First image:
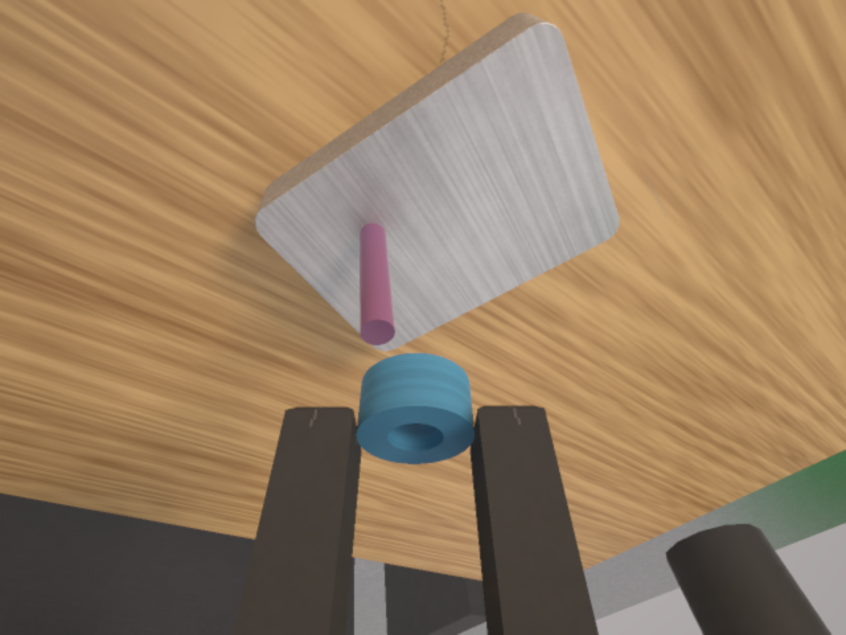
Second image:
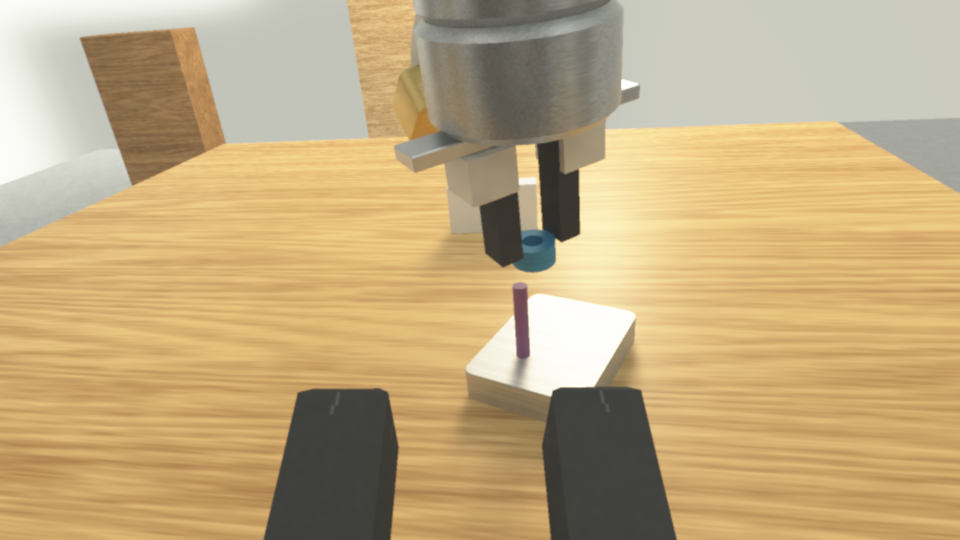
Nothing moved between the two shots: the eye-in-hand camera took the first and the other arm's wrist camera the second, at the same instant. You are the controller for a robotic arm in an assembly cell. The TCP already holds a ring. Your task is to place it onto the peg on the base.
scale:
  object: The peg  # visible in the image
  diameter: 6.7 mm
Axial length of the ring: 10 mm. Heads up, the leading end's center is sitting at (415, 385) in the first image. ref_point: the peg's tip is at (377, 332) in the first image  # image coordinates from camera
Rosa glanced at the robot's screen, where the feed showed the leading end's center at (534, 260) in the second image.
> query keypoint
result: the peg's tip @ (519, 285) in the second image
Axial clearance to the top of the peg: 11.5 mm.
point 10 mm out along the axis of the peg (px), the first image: (379, 371)
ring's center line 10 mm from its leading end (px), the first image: (415, 436)
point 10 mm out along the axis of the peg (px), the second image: (518, 265)
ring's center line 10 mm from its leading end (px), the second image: (532, 241)
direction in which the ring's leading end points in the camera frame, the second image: [0.11, 0.83, 0.55]
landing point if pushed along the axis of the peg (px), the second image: (535, 284)
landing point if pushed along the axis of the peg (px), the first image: (409, 341)
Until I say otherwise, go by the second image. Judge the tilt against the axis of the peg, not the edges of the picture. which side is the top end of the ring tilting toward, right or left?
left
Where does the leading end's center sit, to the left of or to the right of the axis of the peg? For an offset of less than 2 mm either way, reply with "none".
right
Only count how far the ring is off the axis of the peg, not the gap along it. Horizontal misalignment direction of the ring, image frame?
right
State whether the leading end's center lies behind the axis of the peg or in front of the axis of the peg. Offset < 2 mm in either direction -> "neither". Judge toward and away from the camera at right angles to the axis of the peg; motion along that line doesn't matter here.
neither
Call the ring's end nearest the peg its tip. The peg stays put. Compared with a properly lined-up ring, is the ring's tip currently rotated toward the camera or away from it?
The tip is rotated 7.6° away from the camera.
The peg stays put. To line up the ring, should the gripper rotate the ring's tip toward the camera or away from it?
Rotate the tip 7.6° toward the camera.
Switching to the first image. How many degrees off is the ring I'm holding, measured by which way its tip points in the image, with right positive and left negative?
5.7°
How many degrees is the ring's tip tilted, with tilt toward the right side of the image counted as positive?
5.7°
